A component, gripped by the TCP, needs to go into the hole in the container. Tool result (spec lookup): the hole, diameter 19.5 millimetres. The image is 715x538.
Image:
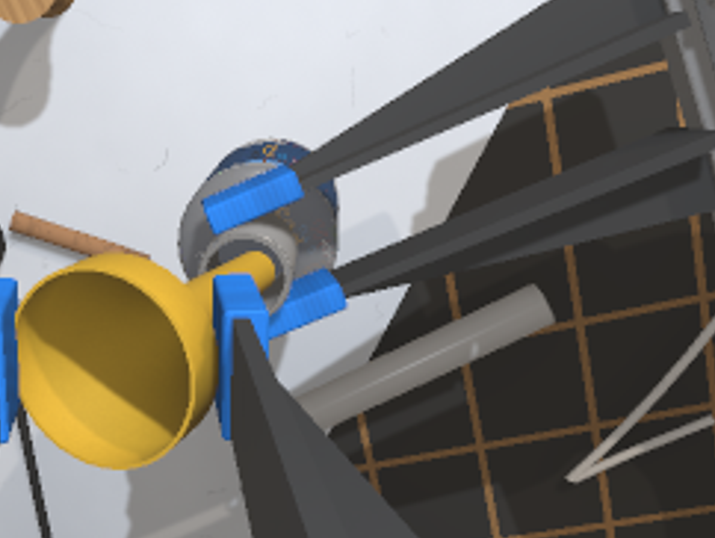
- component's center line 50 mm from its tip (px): [159, 331]
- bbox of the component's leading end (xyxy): [236, 251, 274, 291]

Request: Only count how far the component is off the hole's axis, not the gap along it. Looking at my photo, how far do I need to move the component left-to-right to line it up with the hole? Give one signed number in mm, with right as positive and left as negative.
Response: -3 mm
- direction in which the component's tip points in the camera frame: [0.48, -0.30, 0.83]
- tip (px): [255, 271]

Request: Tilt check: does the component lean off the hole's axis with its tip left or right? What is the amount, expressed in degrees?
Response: right, 16°

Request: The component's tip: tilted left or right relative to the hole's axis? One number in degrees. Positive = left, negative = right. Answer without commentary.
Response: -16

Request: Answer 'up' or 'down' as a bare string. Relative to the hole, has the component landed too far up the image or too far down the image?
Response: up

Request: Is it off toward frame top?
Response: Yes
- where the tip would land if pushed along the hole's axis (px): [258, 262]

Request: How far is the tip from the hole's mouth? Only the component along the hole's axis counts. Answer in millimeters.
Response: Unclear from this far: about 0 to 16 mm. A closer look would settle it.
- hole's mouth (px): [244, 278]
